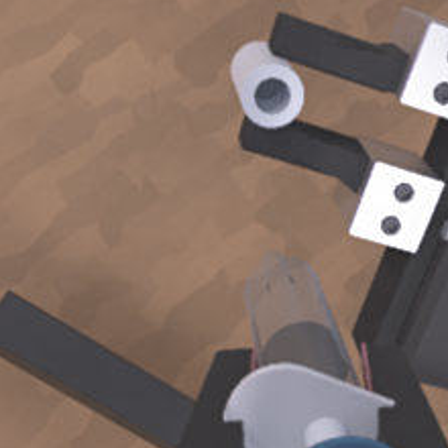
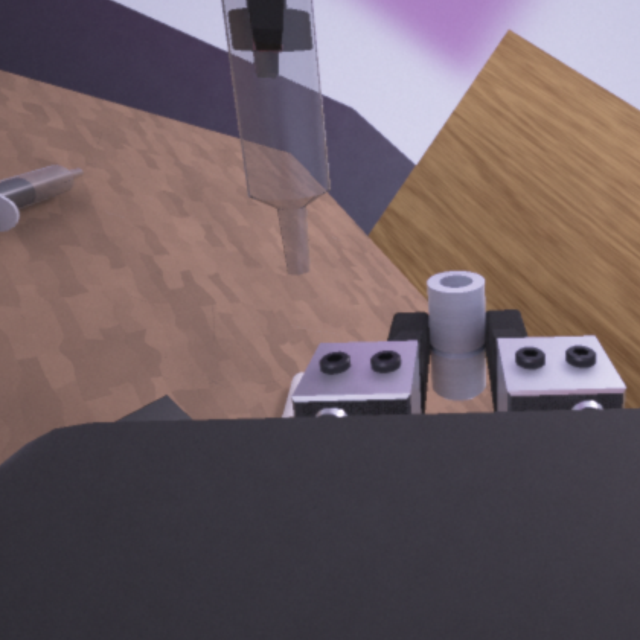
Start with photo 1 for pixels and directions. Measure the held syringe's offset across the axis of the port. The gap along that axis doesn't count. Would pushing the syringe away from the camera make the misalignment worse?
Yes
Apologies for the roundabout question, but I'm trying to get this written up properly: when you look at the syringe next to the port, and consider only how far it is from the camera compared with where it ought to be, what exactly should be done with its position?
Move it closer to the camera
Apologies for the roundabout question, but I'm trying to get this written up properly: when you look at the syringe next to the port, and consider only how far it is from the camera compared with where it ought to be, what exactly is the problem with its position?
It's too far from the camera
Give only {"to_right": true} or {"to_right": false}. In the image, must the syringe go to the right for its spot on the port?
{"to_right": true}
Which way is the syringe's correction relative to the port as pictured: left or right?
Right
